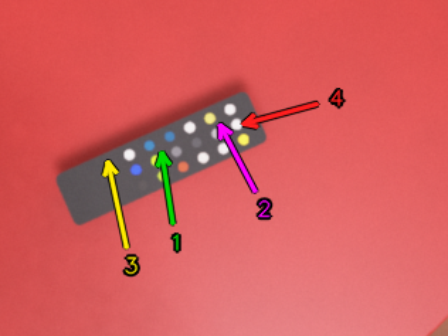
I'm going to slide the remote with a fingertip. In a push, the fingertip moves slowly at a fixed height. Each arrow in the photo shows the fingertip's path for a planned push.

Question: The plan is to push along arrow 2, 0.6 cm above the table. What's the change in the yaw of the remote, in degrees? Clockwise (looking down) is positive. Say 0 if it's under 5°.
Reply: -20
